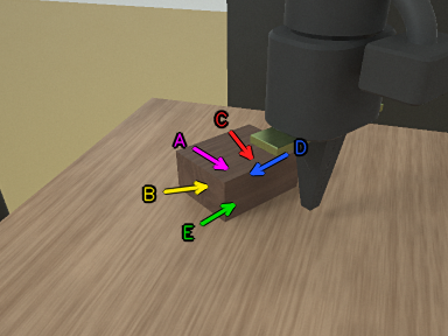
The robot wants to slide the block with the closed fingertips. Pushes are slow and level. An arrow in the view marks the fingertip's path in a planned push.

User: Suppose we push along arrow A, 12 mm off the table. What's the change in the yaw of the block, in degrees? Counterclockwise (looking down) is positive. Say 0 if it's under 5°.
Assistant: 0

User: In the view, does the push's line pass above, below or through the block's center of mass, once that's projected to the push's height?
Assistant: Through it

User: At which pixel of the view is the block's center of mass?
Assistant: (238, 169)

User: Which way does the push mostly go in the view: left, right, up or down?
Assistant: right

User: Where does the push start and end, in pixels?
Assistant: From (194, 148) to (225, 167)
